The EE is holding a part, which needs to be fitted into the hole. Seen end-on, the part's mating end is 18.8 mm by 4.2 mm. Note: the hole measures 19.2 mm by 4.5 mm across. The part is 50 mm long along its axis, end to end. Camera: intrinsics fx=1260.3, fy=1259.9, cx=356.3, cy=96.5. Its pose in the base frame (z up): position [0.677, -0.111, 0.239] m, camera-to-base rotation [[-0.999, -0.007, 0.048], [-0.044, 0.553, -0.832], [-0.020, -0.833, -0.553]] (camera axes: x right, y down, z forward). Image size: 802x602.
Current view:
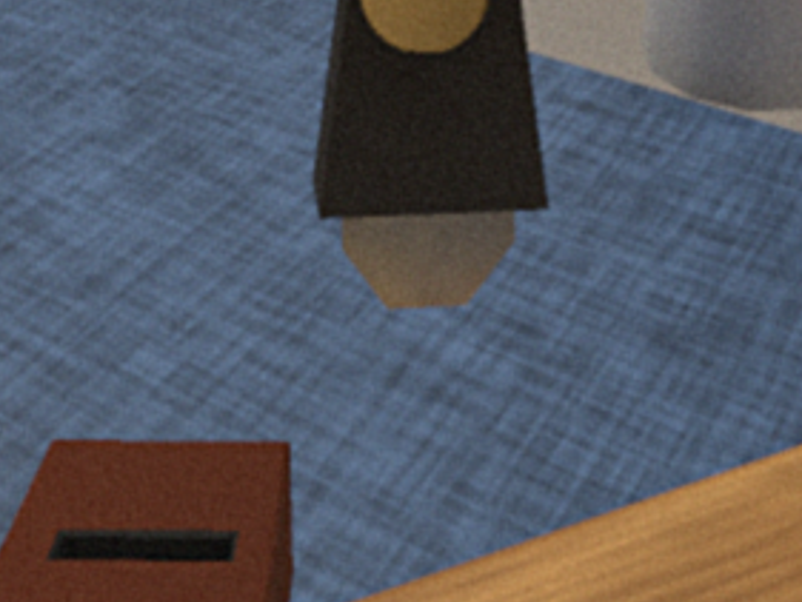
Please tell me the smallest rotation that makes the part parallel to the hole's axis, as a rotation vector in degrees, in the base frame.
[0, 0, 0]
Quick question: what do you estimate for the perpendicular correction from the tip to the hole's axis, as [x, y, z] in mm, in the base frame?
[30.7, 10.2, 3.2]
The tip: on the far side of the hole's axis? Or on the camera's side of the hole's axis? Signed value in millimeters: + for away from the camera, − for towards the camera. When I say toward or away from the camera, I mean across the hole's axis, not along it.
7.1
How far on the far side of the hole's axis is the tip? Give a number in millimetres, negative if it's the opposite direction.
7.1
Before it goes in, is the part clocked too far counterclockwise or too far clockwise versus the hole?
counterclockwise
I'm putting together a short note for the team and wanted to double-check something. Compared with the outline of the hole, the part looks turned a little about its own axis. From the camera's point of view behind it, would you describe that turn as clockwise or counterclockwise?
Counterclockwise
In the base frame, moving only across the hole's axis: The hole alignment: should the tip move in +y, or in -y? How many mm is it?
+y, 10.2 mm
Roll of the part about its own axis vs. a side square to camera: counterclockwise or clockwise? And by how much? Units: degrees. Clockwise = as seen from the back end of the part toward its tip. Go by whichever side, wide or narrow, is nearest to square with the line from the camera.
counterclockwise, 9°
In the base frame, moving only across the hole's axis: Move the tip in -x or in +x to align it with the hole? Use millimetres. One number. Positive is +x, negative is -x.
30.7
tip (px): [425, 303]
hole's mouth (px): [144, 545]
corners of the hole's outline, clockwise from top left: [62, 532], [233, 533], [229, 558], [51, 557]
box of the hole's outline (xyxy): [51, 532, 233, 558]
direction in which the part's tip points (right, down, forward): [0.01, 0.96, 0.26]
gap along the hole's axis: 24.2 mm
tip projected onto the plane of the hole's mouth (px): [424, 494]
